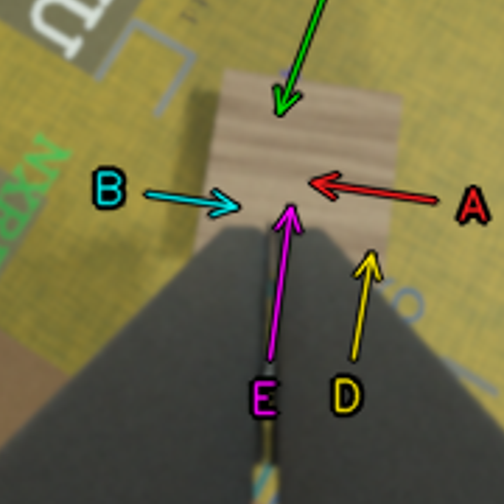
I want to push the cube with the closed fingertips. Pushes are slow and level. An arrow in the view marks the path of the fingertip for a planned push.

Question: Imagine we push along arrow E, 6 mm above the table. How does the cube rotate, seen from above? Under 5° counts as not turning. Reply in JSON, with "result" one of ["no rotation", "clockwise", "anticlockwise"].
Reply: {"result": "no rotation"}
